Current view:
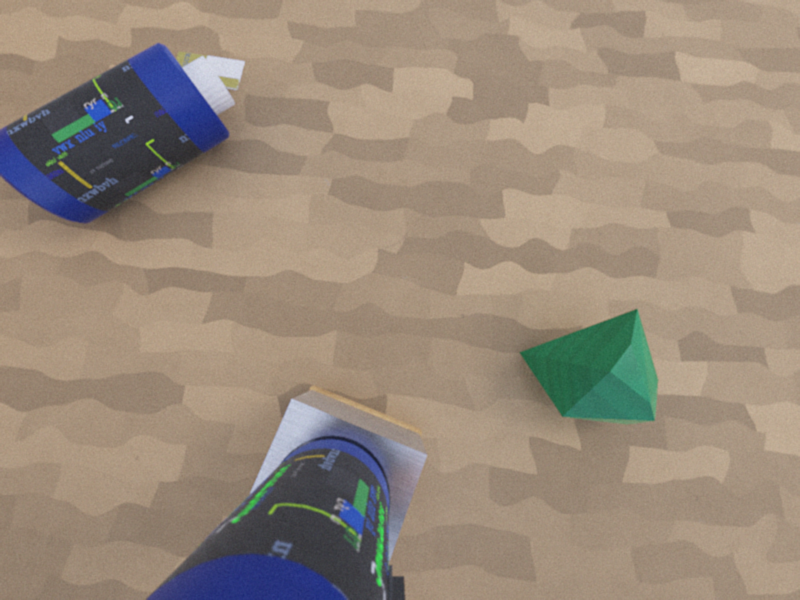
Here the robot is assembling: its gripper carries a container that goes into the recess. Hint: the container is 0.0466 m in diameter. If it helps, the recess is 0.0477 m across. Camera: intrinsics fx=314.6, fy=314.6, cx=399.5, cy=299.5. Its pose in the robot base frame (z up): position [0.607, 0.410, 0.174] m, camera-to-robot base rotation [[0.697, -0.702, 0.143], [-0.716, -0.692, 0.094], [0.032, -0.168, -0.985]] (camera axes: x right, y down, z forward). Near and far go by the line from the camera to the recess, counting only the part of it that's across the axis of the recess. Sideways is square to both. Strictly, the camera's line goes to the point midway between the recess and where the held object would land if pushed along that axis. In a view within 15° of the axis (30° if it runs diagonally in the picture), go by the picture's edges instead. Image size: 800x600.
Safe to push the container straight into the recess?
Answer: Yes. It's lined up and straight, so slide it straight in.
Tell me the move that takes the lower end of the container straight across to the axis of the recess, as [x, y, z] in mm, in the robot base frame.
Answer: [0.0, 0.0, 0.0]
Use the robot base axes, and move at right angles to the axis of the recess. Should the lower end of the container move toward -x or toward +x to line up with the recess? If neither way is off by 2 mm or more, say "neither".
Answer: neither
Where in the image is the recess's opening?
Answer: [328, 500]
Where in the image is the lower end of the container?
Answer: [328, 502]
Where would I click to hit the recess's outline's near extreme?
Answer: [353, 440]
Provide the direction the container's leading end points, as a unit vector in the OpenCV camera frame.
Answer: [-0.03, 0.17, 0.99]
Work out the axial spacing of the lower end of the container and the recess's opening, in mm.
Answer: 1.6 mm
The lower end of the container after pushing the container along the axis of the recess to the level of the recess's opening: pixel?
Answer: [328, 500]
